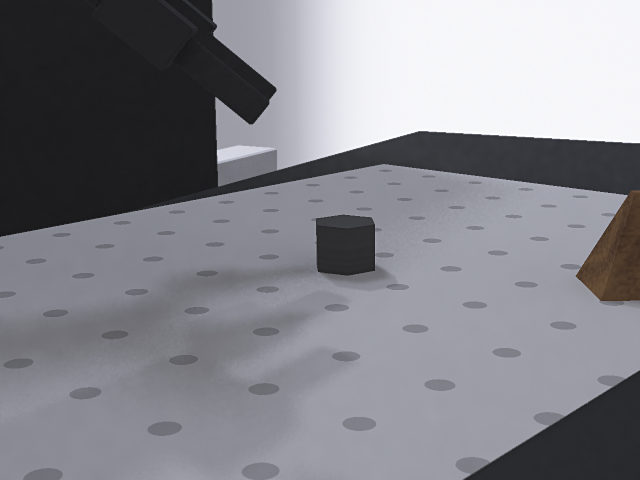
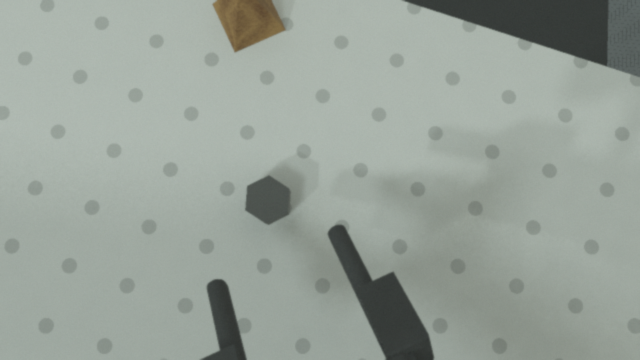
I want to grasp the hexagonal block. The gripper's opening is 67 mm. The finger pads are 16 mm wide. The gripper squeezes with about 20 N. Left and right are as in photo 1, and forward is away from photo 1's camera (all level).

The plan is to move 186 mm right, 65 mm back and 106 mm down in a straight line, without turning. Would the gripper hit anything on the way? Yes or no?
Yes
